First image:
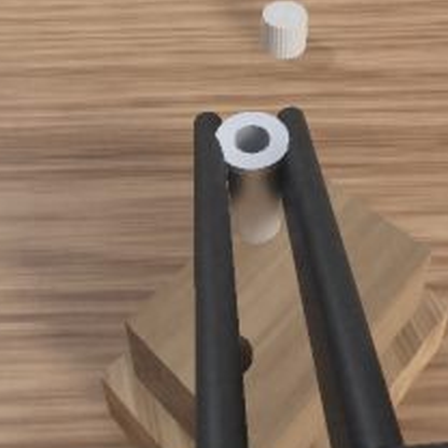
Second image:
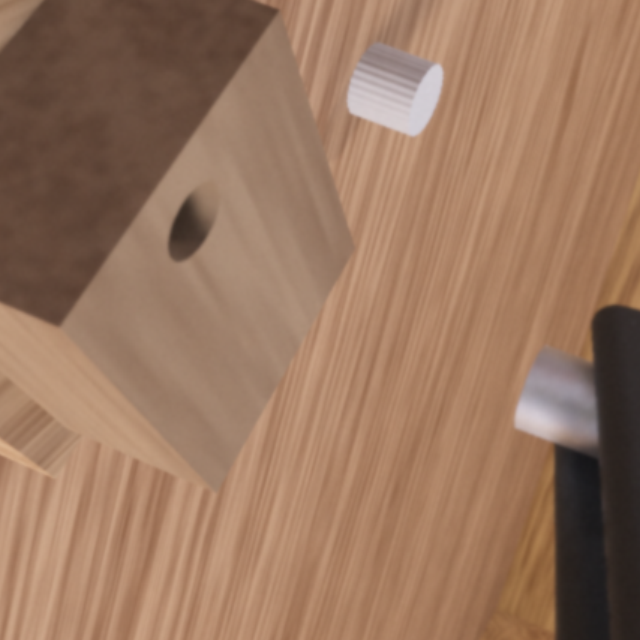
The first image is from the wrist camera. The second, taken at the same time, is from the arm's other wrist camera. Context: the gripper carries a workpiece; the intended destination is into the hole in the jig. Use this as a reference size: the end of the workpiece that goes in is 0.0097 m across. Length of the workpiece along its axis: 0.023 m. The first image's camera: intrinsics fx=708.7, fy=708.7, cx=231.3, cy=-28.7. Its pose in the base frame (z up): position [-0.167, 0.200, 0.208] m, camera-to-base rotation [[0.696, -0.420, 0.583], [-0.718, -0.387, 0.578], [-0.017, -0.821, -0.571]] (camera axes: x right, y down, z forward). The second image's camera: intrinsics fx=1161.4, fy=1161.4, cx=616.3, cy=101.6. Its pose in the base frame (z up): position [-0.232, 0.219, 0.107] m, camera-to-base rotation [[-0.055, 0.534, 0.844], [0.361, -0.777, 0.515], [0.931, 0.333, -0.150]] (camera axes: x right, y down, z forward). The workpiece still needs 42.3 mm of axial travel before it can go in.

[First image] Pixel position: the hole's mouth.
(231, 354)
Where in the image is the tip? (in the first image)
(256, 220)
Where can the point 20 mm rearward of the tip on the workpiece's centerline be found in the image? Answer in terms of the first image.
(252, 152)
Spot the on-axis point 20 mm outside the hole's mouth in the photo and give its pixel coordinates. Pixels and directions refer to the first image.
(229, 305)
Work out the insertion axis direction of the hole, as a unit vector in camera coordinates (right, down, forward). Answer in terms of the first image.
[0.02, 0.82, 0.57]
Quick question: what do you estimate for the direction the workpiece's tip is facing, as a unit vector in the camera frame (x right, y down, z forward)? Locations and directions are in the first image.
[0.05, 0.82, 0.58]
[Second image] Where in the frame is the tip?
(531, 386)
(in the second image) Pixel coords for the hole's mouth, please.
(194, 221)
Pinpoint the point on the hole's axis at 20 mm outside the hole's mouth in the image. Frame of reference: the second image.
(351, 283)
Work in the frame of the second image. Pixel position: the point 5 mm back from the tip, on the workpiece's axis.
(572, 401)
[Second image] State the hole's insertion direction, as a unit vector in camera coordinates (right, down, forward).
[-0.93, -0.33, 0.15]
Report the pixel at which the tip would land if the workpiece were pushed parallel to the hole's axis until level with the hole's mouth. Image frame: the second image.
(204, 254)
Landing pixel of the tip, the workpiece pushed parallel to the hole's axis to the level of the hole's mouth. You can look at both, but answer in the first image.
(255, 335)
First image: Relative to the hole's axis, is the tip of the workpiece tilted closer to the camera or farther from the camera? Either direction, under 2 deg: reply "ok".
ok
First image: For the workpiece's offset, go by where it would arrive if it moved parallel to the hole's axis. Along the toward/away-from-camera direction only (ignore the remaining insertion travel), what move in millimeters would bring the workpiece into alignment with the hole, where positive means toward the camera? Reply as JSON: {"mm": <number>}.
{"mm": 4.3}
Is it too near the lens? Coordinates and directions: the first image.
No
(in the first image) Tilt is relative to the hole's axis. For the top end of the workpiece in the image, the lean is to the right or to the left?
left
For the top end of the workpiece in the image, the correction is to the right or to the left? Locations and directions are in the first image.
right
